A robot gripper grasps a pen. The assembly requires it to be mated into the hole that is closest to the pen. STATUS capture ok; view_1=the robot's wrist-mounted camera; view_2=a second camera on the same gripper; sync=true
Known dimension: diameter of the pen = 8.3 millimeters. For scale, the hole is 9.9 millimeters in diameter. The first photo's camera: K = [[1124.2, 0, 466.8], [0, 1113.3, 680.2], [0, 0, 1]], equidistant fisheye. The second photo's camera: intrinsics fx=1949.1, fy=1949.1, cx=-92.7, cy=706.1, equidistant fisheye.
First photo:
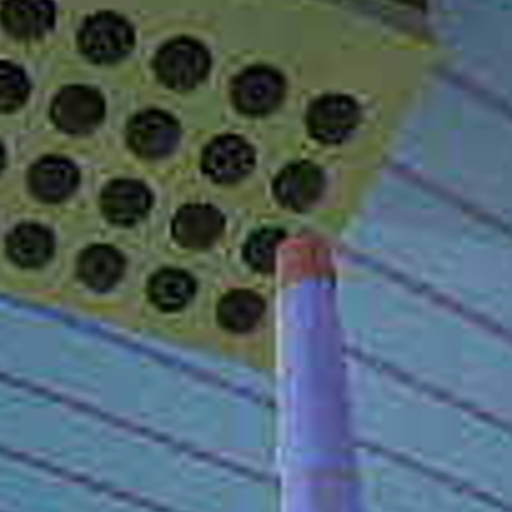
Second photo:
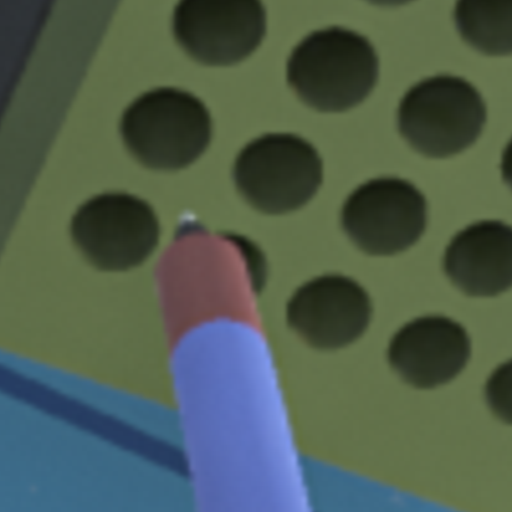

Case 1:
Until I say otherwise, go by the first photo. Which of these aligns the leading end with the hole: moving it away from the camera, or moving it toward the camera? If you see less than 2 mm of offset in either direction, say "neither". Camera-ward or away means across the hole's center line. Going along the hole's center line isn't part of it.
neither
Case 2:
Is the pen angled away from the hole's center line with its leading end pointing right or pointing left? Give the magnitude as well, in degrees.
0°
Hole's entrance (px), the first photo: [300, 186]
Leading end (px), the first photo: [302, 227]
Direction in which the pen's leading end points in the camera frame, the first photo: [-0.15, -0.72, 0.67]
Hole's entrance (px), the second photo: [165, 130]
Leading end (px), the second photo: [186, 216]
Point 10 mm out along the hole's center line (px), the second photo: [176, 171]
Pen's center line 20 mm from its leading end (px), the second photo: [210, 321]
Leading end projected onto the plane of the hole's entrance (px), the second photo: [165, 133]
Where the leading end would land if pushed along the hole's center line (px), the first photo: [300, 184]
